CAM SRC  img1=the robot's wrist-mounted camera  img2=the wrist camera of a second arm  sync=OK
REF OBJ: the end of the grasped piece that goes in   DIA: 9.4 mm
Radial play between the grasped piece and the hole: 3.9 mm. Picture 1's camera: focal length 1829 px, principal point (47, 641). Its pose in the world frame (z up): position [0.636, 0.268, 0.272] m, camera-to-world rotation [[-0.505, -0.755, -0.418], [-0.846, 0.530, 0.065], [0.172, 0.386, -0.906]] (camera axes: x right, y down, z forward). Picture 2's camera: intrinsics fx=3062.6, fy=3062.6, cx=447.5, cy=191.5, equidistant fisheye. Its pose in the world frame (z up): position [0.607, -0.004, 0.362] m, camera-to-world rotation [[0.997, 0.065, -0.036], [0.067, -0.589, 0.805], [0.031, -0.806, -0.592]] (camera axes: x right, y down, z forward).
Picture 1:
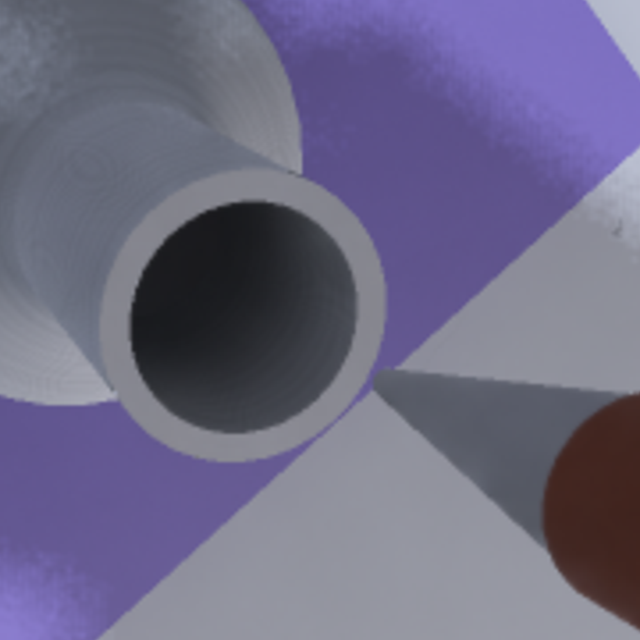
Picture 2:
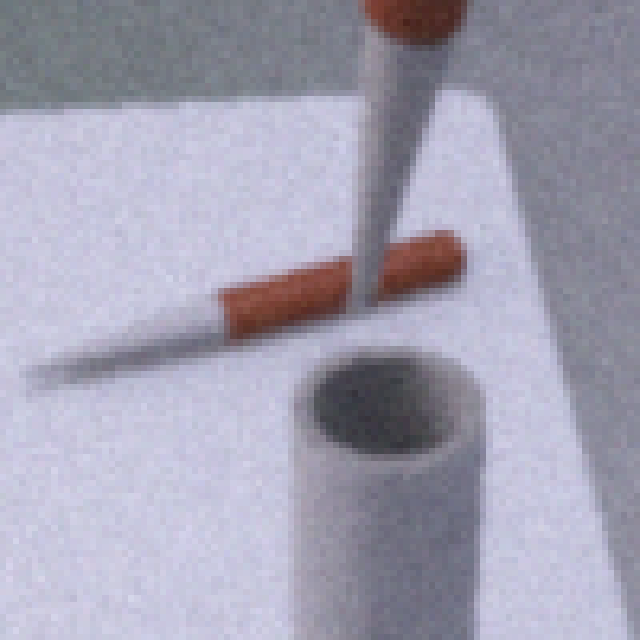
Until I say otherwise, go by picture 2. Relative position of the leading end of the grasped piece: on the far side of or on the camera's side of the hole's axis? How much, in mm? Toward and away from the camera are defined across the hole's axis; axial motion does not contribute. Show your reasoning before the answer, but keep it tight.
Picture 2: tip at (357, 313), hole at (389, 406)
Picture 1: tip at (386, 382), hole at (244, 320)
Let g be the gap along the axis, d the offset away from picture 2's camera, and s the offset to the right in picture 2
s ≈ -3.6 mm
In picture 2 it looks 9.7 mm out along the axis: 0.76 g + 0.65 d = 9.7
In picture 1 it looks -2.8 mm across the axis (down is positive): 0.97 d - 0.26 s = -2.8
Solving: g = 16.1 mm, d = -3.9 mm
Answer: 3.9 mm to the camera's side
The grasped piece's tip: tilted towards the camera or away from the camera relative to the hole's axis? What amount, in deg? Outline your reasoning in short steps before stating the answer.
If it were straight, the grasped piece would be seen about 51° from end-on
It's seen about 50° from end-on
Its back end leans 51 - 50 = 1° towards the camera, so its tip points away from the camera
Answer: 1° away
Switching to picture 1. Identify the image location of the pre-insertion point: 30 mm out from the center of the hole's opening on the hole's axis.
(382, 436)
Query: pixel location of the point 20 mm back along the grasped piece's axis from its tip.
(495, 432)
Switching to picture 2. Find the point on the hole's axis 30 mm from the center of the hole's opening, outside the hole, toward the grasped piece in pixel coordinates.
(394, 186)
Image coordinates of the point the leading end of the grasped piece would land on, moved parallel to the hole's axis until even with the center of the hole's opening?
(356, 428)
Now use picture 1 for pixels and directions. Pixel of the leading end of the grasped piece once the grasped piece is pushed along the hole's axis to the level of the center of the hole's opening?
(312, 326)
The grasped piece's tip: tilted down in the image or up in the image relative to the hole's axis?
down
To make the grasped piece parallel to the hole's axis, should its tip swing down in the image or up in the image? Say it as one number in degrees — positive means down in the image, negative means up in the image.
-7
